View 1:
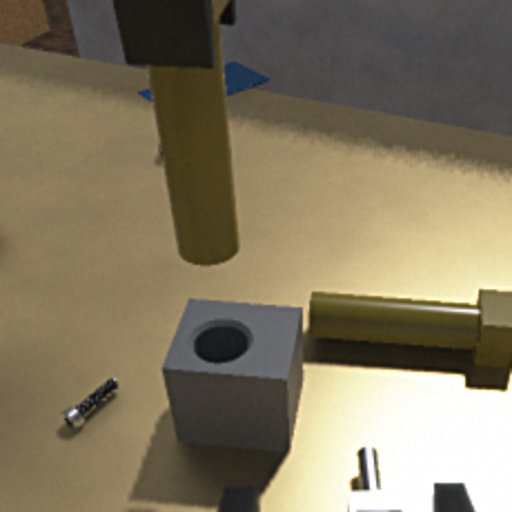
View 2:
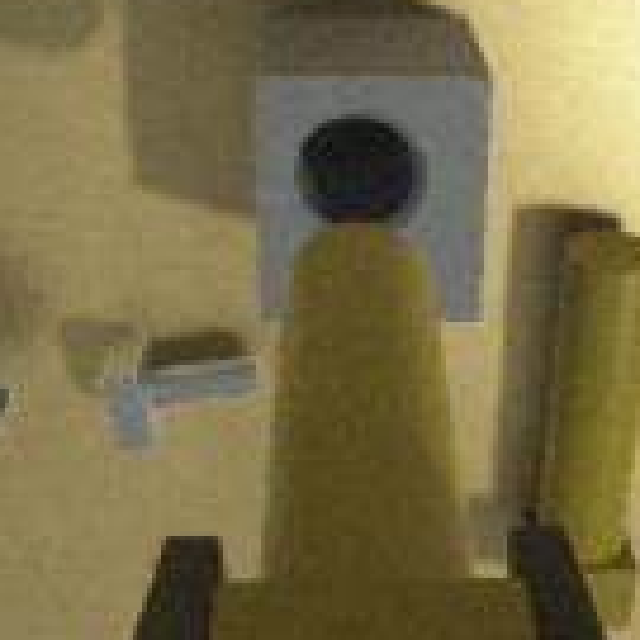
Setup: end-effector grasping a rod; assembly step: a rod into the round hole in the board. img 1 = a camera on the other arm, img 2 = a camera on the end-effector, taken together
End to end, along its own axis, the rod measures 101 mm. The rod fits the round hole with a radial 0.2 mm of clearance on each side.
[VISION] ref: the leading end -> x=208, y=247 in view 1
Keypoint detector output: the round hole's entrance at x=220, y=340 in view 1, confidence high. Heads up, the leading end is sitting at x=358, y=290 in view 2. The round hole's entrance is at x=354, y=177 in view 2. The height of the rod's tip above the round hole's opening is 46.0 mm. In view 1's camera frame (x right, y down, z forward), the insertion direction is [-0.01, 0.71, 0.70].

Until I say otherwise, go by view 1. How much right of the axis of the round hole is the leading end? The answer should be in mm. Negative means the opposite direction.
0
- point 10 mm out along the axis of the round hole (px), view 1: x=218, y=322
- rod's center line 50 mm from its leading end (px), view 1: x=191, y=113
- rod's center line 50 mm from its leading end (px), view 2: x=363, y=489
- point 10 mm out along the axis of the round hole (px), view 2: x=355, y=197
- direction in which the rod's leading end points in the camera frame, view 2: [0.00, -0.47, 0.88]
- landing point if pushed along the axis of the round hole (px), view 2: x=354, y=177
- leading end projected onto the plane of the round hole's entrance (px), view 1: x=220, y=340
